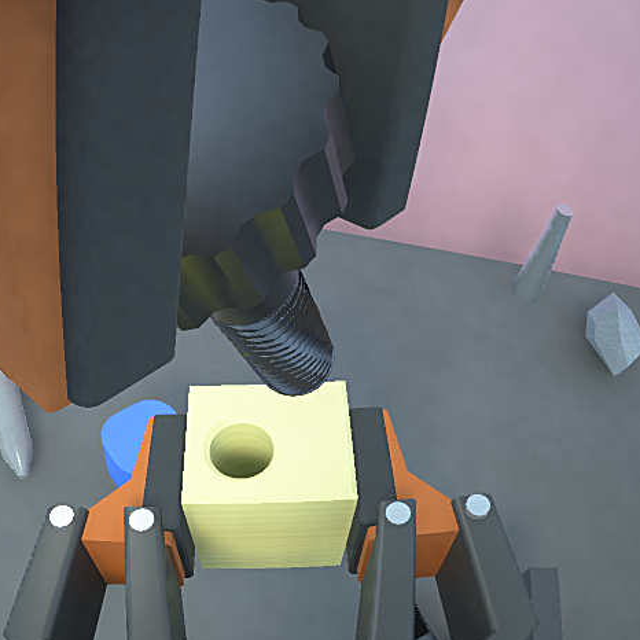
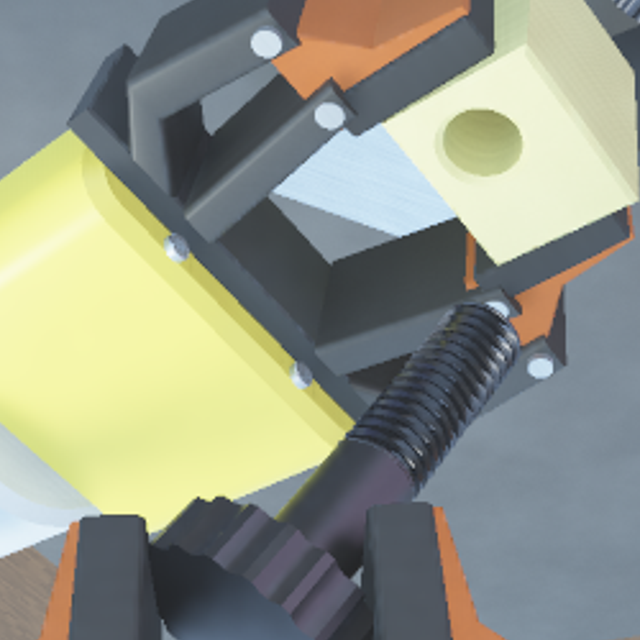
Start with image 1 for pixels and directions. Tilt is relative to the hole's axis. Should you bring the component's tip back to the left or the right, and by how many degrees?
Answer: The left, 13°
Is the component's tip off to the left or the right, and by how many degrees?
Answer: The right, 13°
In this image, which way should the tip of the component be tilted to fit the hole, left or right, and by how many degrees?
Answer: Left, 13 degrees
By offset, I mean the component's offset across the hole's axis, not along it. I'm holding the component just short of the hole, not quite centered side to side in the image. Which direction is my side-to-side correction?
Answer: Leftward.
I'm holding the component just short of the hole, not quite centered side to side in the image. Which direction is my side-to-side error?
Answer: Rightward.
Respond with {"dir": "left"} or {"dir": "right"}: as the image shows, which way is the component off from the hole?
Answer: {"dir": "right"}
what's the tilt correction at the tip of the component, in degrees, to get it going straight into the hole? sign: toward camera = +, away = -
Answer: +18°
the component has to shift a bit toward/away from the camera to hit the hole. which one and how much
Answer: away, 2.7 mm
